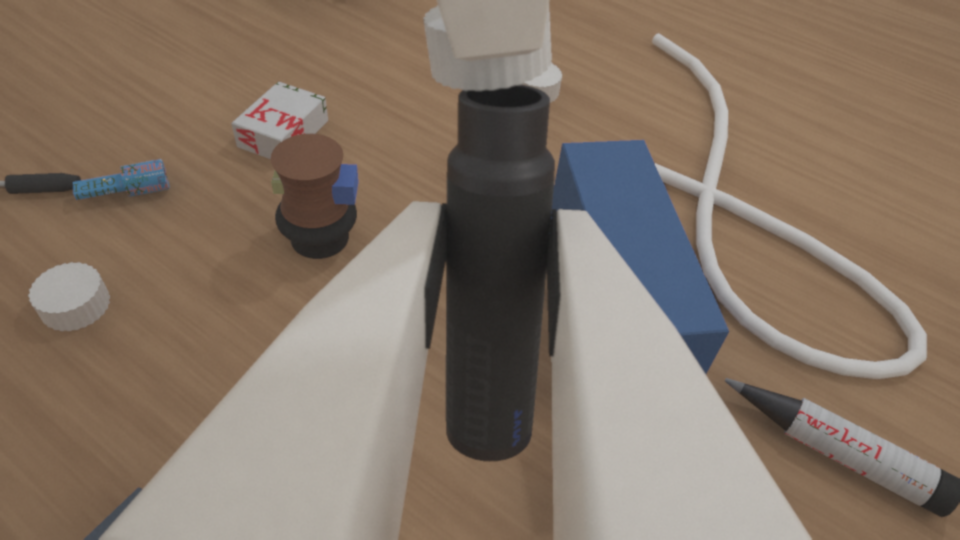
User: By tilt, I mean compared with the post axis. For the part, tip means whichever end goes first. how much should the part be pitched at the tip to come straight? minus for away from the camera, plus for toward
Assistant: +6.2°

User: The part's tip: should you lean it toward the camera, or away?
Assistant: toward

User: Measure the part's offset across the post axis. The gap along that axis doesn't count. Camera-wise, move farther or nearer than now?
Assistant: Nearer

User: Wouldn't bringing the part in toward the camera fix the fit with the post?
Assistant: Yes

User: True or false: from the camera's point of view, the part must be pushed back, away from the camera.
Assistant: False

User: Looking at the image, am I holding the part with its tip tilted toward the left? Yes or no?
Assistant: No

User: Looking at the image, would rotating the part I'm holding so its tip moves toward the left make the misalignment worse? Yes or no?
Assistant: No

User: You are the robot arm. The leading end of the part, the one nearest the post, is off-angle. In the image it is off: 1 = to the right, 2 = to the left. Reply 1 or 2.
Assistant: 1

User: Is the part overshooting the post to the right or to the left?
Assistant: left

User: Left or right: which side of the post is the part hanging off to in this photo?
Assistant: left

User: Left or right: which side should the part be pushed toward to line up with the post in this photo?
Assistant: right
